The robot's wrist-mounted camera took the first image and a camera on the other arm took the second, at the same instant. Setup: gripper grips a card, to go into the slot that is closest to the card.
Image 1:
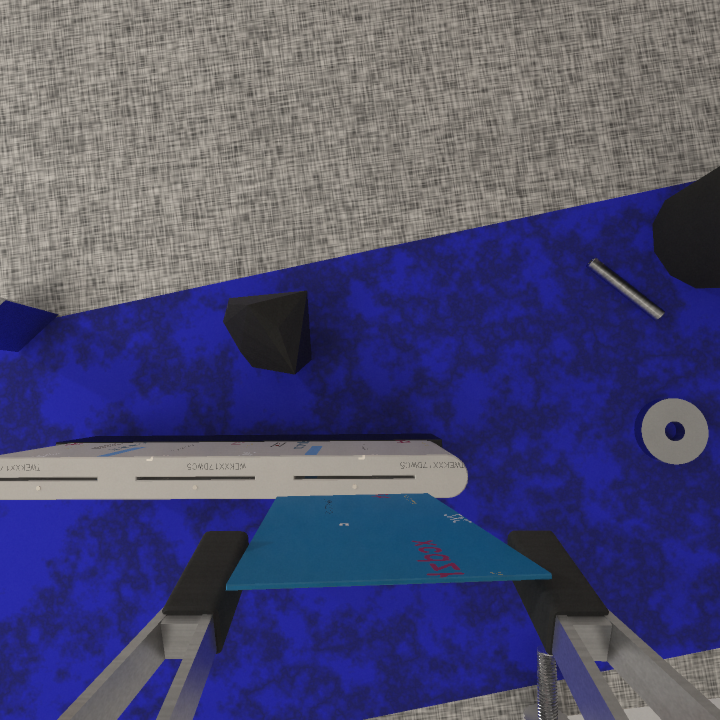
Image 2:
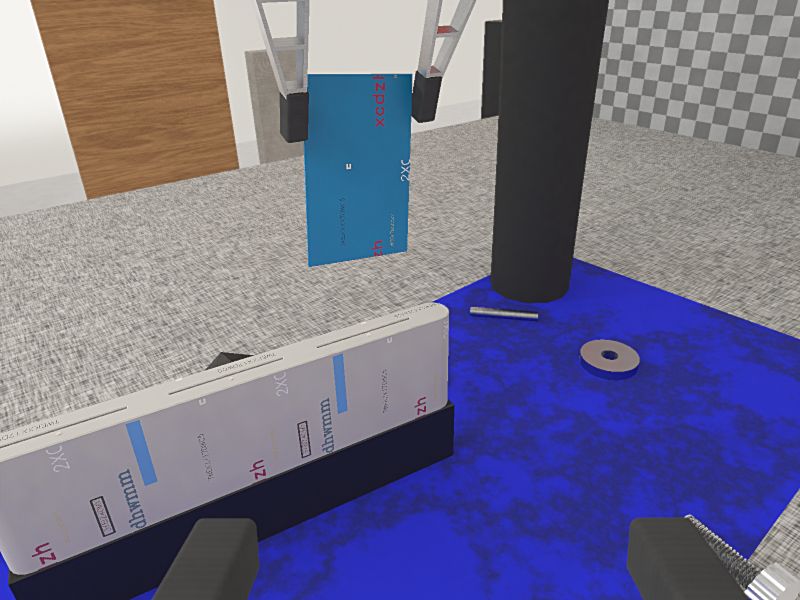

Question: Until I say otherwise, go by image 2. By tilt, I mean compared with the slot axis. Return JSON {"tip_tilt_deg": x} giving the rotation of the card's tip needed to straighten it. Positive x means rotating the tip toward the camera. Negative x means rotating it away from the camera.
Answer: {"tip_tilt_deg": -5}
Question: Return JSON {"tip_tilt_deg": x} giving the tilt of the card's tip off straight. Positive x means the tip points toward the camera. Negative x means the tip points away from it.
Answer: {"tip_tilt_deg": 5}
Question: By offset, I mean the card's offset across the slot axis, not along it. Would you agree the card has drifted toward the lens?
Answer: No
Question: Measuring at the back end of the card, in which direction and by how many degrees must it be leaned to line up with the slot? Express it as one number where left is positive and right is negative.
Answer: +3°
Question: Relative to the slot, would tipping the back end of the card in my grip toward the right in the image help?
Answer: No
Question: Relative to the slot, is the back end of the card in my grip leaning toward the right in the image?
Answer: Yes
